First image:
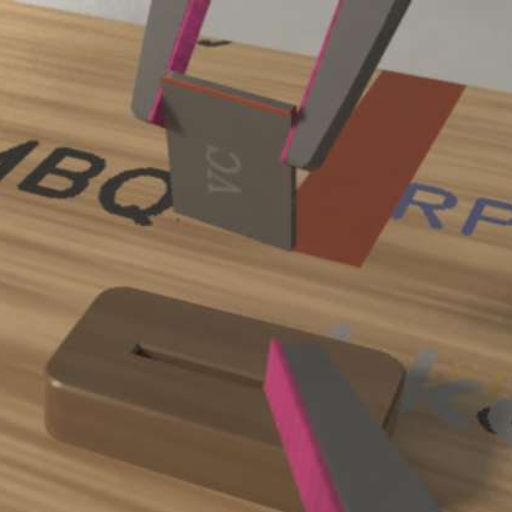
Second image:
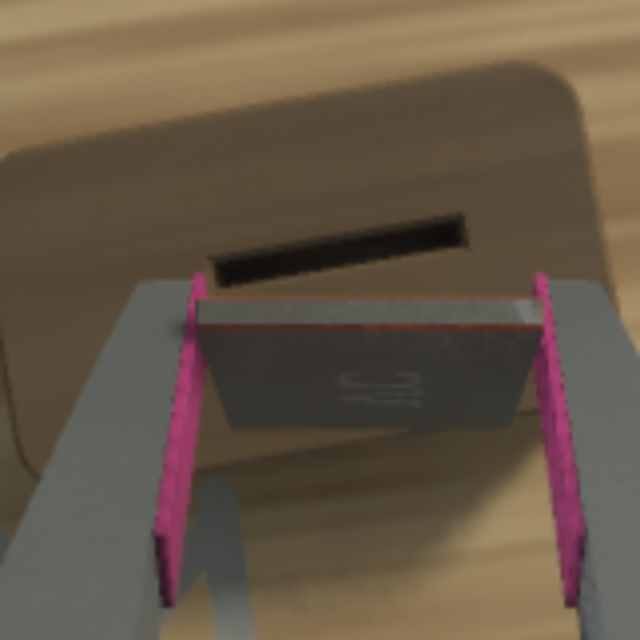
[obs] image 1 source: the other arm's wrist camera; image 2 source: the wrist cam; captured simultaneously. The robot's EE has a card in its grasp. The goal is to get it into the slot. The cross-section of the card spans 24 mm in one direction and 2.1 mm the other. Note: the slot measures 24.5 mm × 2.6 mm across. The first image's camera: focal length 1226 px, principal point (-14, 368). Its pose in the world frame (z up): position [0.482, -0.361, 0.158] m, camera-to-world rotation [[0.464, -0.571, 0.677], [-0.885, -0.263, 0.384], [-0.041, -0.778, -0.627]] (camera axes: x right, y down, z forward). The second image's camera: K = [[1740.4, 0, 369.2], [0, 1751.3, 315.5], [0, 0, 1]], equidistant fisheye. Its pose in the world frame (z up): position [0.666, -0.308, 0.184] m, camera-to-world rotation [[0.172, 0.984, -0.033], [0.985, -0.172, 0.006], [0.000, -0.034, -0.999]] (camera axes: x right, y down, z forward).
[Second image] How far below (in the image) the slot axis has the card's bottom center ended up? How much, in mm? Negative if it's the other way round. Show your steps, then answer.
Bottom at (370, 417), slot at (337, 254)
Gap along the axis ≈ 20.5 mm
Pushed straight in, it lands at (370, 412)
Its miss has a component of 158.4 px toward the bottom of the picture
Scale that way ≈ 10.29 px/mm
Offset = 158.4 / 10.29 = 15.4 mm
So: 15.4

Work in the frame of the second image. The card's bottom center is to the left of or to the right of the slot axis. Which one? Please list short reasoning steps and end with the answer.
Bottom at (370, 417), slot at (337, 254)
Gap along the axis ≈ 20.5 mm
Pushed straight in, it lands at (370, 412)
Its miss has a component of 33.2 px to the right
Scale that way ≈ 10.23 px/mm
Offset = 33.2 / 10.23 = 3.2 mm
So: right

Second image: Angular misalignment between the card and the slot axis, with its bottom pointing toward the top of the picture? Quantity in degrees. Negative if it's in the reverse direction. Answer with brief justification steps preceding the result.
Bottom at (370, 417)
30 mm back along its center line: (369, 320)
If it were straight, that would be at (370, 428)
The difference has a component of 108.3 px toward the top of the picture
At about 14.6 px/mm, that's 108.3 / 14.6 = 7.4 mm
Its top leans asin(7.4 / 30) = 14° that way, so its bottom points toward the bottom of the picture
So: -14

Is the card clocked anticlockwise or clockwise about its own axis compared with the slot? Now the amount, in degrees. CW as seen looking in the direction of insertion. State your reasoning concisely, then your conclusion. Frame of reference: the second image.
Across its bottom, its midline runs from (230, 417) to (509, 417)
Matched to the slot, that would run from (232, 441) to (507, 394)
So it's rolled about 10° clockwise
So: 10 degrees clockwise

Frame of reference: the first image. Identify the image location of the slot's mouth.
(199, 365)

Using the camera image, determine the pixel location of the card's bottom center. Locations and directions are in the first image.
(233, 228)

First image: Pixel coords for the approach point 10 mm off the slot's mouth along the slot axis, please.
(203, 322)

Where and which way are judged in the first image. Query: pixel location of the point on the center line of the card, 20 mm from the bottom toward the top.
(229, 145)

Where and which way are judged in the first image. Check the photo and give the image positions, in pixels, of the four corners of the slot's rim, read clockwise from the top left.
(140, 344), (265, 379), (261, 387), (135, 352)

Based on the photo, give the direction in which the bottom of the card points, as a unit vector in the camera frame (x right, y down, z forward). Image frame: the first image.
[0.19, 0.63, 0.76]

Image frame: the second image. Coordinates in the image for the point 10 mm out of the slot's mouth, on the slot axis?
(335, 246)

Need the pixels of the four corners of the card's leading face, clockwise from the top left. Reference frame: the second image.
(231, 405), (509, 405), (510, 429), (230, 429)

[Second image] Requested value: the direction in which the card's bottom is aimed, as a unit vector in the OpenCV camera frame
[0.00, 0.28, 0.96]

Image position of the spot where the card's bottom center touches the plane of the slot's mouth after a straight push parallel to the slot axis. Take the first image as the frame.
(224, 318)
